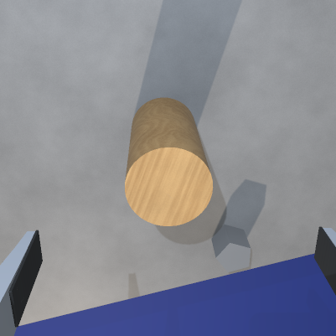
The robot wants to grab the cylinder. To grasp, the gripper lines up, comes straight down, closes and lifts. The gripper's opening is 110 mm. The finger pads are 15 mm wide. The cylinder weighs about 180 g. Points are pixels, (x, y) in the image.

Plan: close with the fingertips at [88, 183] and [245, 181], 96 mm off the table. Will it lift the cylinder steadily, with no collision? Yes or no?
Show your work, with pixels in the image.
Way in: clear.
The fingers overlap it by 23 mm from their tips.
Width at the pads: 56 mm
Once gripped, the pads press on it head-on.
Weight: about 180 g
Center of mass: [165, 153], 7 mm horizontally from the middle of where it's gripped
The pads can hold that.
Answer: Yes
